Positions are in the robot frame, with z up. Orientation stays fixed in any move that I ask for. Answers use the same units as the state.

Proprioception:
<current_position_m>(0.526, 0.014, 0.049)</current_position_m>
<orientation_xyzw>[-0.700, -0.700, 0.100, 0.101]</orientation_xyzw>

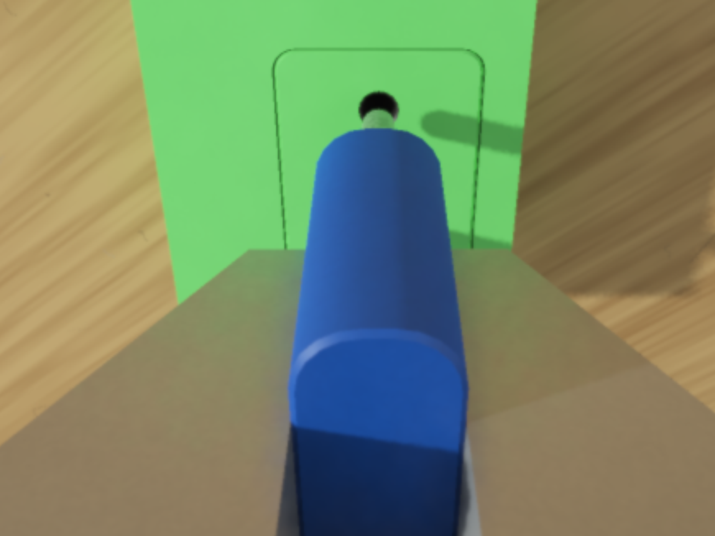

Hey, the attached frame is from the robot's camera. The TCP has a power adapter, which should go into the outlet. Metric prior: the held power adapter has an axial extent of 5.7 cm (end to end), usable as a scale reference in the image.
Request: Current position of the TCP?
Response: (0.526, 0.014, 0.049)
